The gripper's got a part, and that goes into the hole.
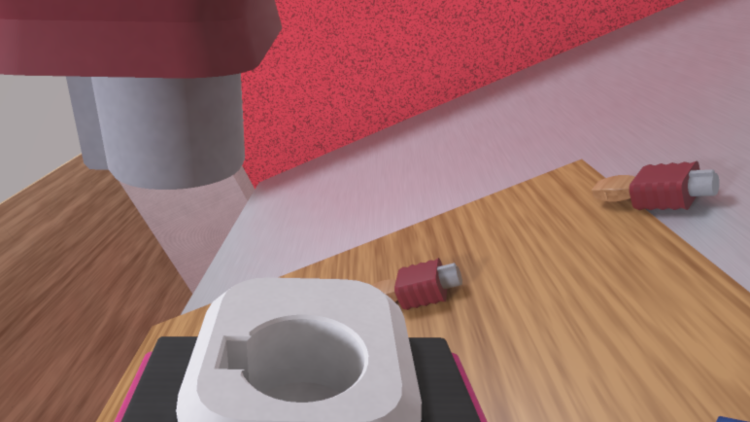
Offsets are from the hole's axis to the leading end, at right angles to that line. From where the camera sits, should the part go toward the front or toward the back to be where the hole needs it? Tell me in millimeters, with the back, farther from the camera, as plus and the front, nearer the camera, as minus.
-2.4 mm
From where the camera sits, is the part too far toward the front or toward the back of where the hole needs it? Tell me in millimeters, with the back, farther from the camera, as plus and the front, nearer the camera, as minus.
+2.4 mm
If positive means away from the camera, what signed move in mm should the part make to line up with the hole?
-2.4 mm
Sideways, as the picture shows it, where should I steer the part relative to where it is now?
Further right
